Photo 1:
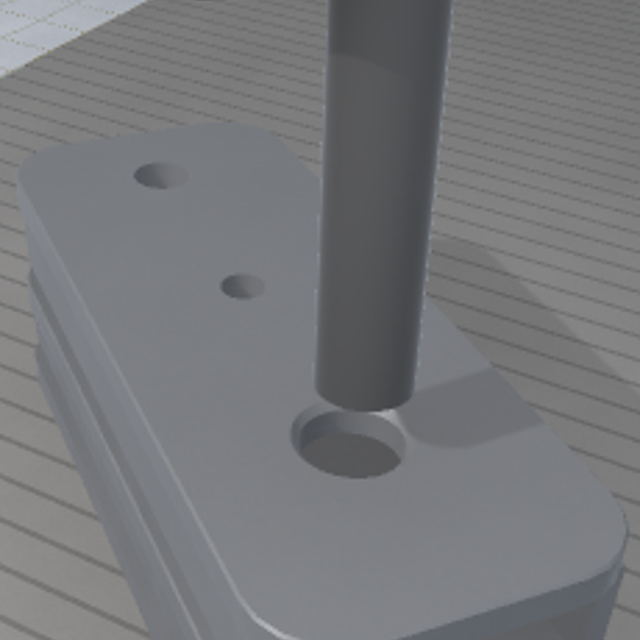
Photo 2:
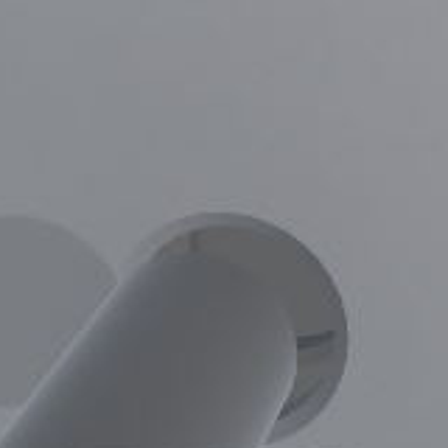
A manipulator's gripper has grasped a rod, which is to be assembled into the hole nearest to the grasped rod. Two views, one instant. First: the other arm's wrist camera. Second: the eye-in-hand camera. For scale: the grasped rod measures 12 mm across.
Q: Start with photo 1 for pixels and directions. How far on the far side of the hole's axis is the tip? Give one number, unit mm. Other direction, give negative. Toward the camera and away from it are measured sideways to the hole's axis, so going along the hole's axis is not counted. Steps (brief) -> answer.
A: Photo 1: tip at [364, 382], hole at [353, 436]
Photo 2: tip at [197, 349], hole at [227, 332]
Let g be the gap along the axis, d the offset away from photo 1's camera, and s the offset to the right in photo 1
s ≈ 0.7 mm
In photo 1 it looks 6.4 mm out along the axis: 0.77 g + 0.63 d = 6.4
In photo 2 it looks 1.9 mm out along the axis: 0.31 g + 0.95 d + 0.11 s = 1.9
Solving: g = 9.2 mm, d = -1.1 mm
So: -1.1
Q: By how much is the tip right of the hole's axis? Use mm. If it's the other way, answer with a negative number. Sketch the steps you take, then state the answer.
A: Tip at [364, 382], hole at [353, 436]
Gap along the axis ≈ 9.2 mm
Pushed straight in, it lands at [358, 442]
Its miss has a component of 5.8 px right
Scale that way ≈ 8.21 px/mm
Offset = 5.8 / 8.21 = 0.7 mm
So: 0.7
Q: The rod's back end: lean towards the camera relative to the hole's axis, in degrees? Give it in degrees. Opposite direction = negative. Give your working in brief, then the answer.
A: If it were straight, the rod would be seen about 53° from end-on
It's seen about 56° from end-on
Its back end leans 56 - 53 = 3° farther from the camera, so its tip points closer to the camera
So: -3
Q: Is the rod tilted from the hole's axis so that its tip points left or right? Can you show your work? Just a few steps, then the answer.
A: Tip at [364, 382]
30 mm back along its center line: [380, 139]
If it were straight, that would be at [388, 145]
The difference has a component of 7.9 px left
At about 9.84 px/mm, that's 7.9 / 9.84 = 0.8 mm
Its back end leans asin(0.8 / 30) = 2° that way, so its tip points right
So: Right
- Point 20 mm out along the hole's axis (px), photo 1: [366, 298]
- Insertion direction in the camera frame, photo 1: [-0.04, 0.78, 0.62]
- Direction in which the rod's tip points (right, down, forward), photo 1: [-0.01, 0.81, 0.59]
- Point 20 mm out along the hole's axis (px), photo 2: [163, 420]
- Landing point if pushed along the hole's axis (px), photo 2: [226, 312]
